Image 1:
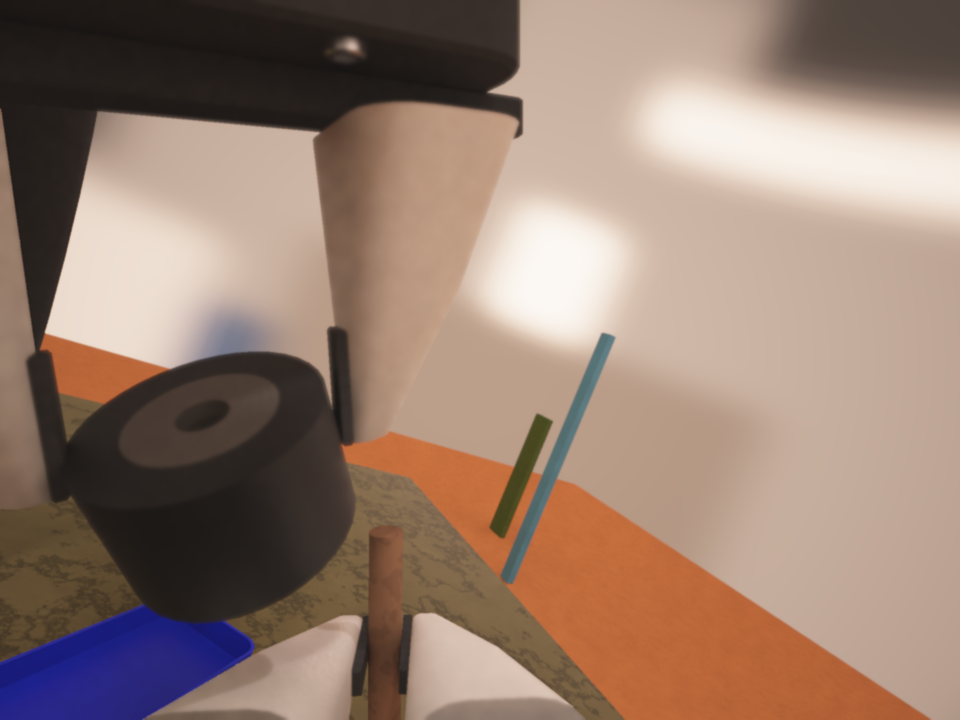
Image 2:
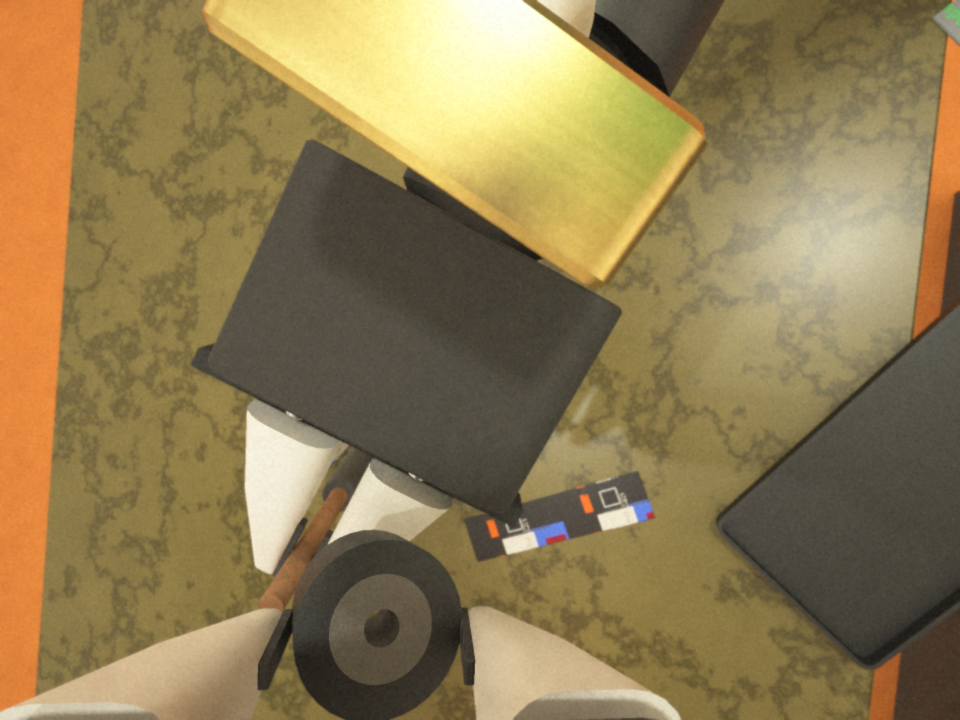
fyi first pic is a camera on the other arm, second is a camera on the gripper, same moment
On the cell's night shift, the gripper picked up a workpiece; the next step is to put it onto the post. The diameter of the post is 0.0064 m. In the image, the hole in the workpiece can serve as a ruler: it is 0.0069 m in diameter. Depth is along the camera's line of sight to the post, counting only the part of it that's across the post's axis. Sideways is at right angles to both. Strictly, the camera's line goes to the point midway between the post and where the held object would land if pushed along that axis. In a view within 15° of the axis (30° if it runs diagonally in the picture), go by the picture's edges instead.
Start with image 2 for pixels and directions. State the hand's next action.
Swing the workpiece's rear end 8° to the left and 28° away from the viewer, pivoting on its leading end. Shift the workpiece 20.1 mm to the left and 17.2 mm away from the viewer. Then guide it straight on.
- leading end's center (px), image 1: (250, 526)
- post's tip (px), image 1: (386, 531)
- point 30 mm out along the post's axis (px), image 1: (387, 375)
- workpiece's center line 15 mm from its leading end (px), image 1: (218, 453)
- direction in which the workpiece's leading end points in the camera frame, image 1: [0.07, 0.84, 0.53]
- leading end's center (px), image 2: (366, 602)
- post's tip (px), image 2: (270, 607)
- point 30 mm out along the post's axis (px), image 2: (211, 704)
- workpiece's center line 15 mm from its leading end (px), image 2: (376, 619)
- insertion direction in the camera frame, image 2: [0.01, -0.17, 0.98]
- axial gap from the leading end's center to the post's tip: 8.0 mm
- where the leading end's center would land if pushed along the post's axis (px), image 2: (373, 582)
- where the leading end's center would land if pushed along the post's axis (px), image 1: (250, 577)
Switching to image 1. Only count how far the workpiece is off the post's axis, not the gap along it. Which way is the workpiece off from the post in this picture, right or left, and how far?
Left, 22.3 mm
